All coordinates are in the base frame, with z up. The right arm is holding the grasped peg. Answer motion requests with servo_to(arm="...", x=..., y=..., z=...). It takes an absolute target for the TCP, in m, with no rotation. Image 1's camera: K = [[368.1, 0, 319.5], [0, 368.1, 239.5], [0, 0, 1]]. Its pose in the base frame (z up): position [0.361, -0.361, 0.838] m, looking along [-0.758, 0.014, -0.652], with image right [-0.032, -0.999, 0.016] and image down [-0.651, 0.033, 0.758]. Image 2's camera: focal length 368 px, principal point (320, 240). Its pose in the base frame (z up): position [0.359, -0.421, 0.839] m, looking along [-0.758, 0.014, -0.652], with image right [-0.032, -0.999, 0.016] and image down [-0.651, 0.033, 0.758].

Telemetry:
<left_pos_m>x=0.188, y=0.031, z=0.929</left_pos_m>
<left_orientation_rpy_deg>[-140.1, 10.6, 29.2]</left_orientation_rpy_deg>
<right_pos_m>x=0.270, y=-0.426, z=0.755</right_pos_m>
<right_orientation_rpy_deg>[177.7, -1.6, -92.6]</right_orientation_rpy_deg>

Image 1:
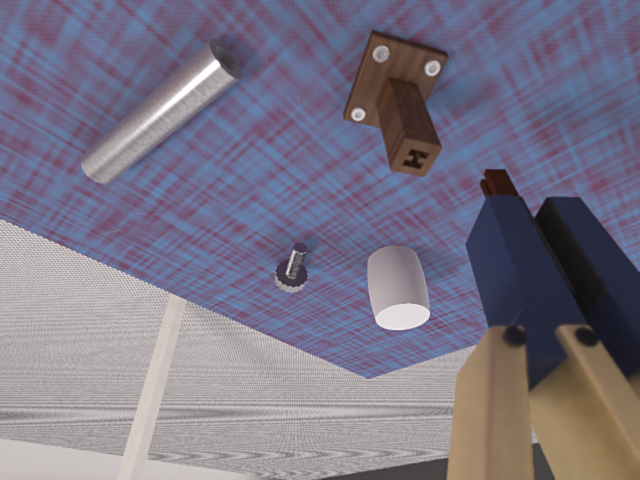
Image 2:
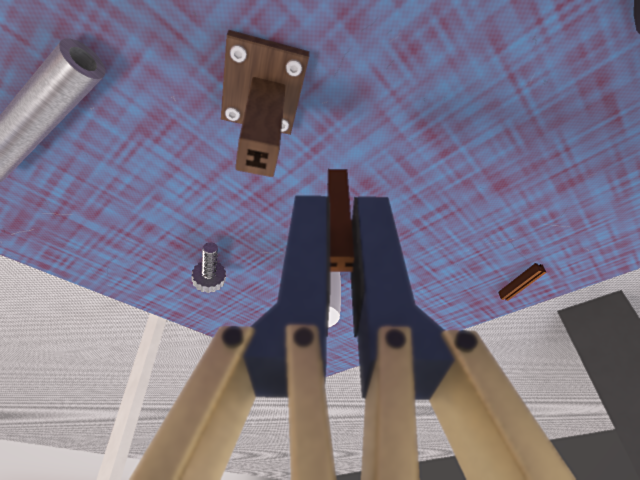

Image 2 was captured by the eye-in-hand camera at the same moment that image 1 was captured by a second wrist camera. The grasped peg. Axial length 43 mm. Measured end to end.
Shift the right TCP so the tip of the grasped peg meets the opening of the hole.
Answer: servo_to(arm="right", x=0.277, y=-0.396, z=0.752)
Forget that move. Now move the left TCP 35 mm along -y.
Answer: servo_to(arm="left", x=0.188, y=-0.004, z=0.929)
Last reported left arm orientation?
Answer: [-140.1, 10.6, 29.2]
